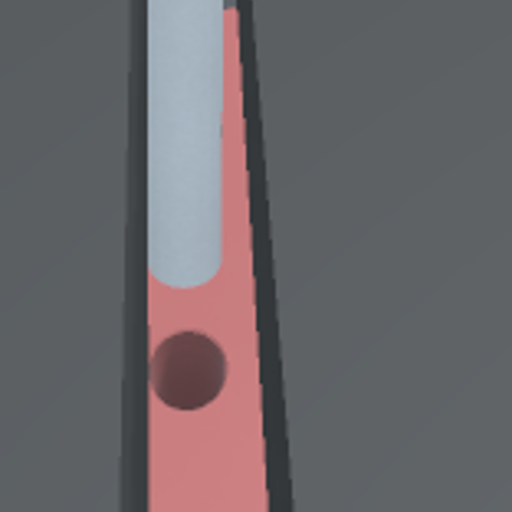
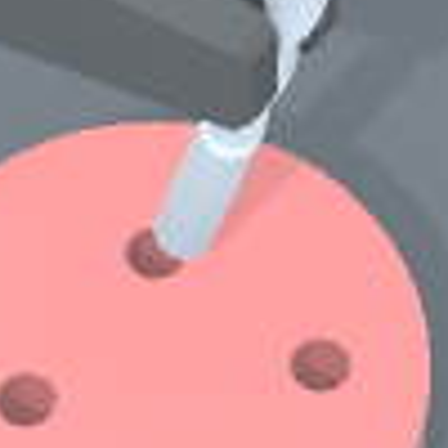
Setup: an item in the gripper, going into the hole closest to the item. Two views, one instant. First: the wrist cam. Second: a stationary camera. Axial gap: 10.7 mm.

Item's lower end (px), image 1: [184, 263]
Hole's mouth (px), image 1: [187, 368]
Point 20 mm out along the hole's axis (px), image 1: [182, 253]
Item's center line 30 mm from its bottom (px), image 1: [183, 23]
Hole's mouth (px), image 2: [155, 251]
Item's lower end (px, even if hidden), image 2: [182, 233]
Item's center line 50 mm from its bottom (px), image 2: [243, 100]
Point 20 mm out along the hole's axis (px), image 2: [152, 181]
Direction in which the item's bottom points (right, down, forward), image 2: [-0.17, 0.31, 0.93]
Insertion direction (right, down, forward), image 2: [-0.01, 0.46, 0.89]
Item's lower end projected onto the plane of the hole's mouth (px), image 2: [183, 270]
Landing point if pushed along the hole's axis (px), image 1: [186, 323]
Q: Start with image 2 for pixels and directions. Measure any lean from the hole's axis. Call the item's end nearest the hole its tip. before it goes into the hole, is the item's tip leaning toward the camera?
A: no
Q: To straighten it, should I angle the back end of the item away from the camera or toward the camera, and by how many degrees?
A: Away from the camera, 9 degrees
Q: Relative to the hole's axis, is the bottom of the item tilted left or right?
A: Left
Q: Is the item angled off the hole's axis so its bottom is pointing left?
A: Yes
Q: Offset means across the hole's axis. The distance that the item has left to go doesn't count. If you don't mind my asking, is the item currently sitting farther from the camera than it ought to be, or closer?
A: closer
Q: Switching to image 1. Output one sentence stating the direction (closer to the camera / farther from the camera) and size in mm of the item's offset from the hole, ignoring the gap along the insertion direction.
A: The item is 4.9 mm farther from the camera.
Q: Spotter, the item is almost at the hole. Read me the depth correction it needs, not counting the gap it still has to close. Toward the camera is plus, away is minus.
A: +4.9 mm
